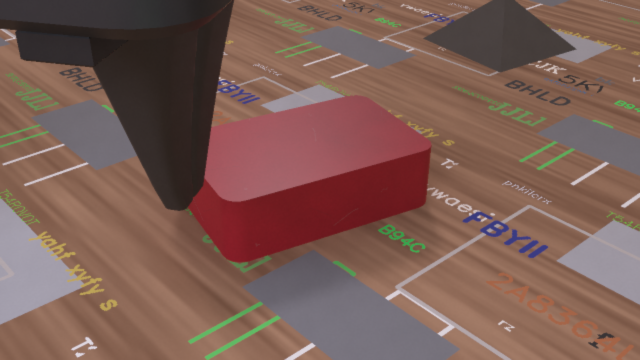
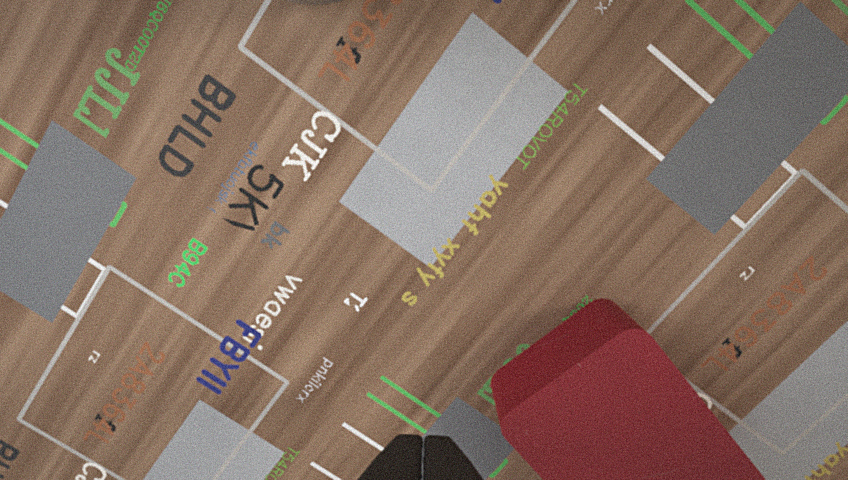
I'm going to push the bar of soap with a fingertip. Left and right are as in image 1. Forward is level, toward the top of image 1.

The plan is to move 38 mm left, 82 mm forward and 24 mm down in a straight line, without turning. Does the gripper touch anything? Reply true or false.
false
